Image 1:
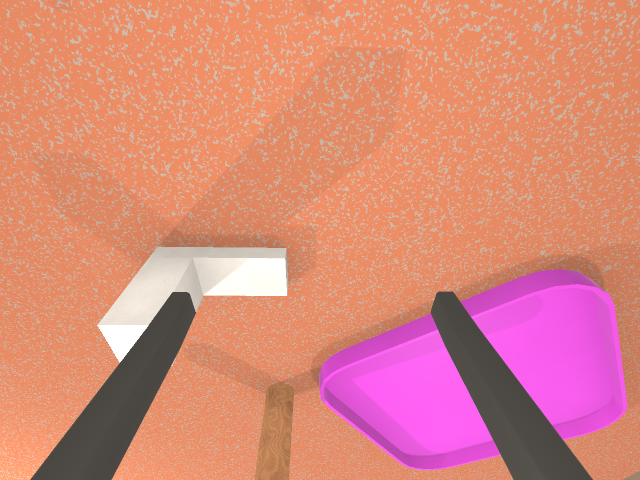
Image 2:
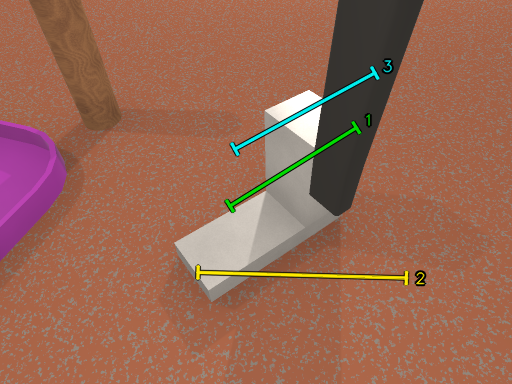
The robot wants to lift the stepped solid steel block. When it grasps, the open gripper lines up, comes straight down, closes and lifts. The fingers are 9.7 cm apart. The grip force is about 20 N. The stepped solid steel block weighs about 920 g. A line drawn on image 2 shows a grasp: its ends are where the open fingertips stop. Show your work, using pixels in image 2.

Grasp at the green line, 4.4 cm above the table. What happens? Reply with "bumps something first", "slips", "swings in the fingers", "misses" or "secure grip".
Open fingertips: (229, 205) and (356, 127)
Way in: clear.
The fingers overlap it by 3.0 cm from their tips.
Width at the pads: 3.0 cm
Once gripped, the pads press on it head-on.
Weight: about 920 g
Center of mass: (288, 189), 1.3 cm horizontally from the middle of where it's gripped
The pads can hold that.
Answer: secure grip
